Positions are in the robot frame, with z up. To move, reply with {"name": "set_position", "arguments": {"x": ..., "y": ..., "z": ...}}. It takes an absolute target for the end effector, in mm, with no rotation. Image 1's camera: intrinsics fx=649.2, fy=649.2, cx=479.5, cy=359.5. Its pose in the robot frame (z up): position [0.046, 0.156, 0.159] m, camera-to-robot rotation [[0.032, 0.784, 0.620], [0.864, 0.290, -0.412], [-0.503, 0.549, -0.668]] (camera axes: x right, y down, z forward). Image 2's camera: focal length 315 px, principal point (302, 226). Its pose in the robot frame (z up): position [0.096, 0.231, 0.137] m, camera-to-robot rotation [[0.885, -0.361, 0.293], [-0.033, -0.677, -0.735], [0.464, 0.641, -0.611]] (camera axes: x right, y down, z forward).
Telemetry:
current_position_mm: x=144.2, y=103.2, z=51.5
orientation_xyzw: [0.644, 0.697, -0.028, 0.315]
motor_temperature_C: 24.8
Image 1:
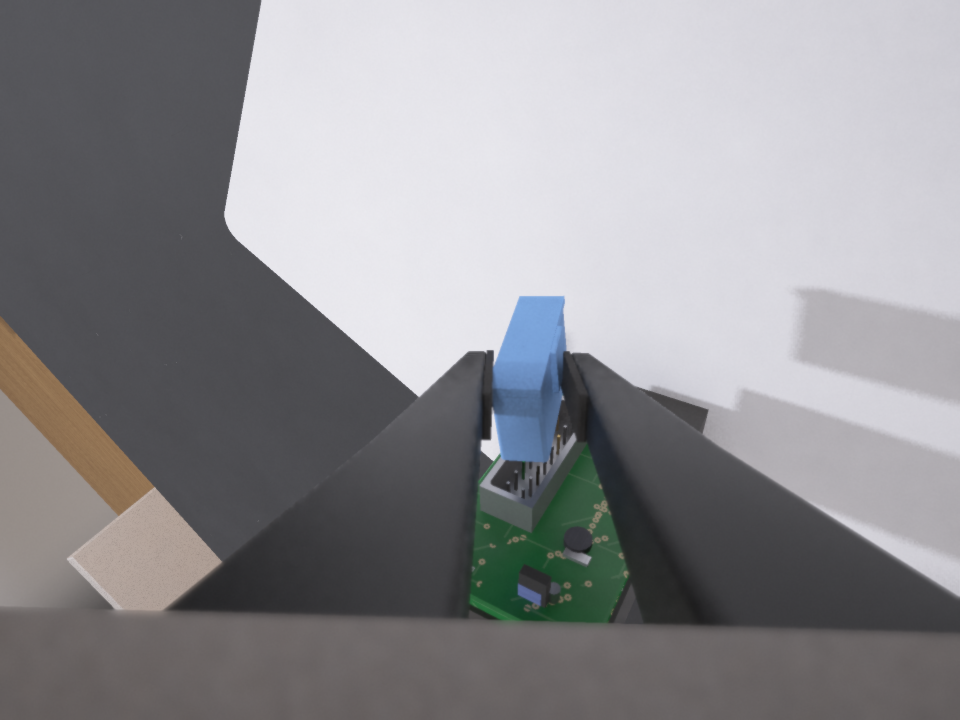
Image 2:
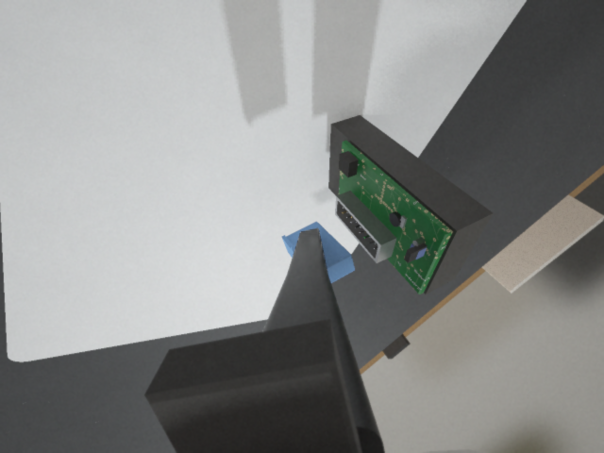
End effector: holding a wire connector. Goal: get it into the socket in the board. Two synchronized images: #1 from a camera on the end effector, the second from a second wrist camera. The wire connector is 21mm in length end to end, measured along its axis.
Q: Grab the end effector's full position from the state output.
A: x=144.2, y=103.2, z=51.5
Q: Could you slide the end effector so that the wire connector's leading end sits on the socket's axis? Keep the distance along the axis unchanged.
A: {"name": "set_position", "arguments": {"x": 144.2, "y": 103.1, "z": 47.8}}
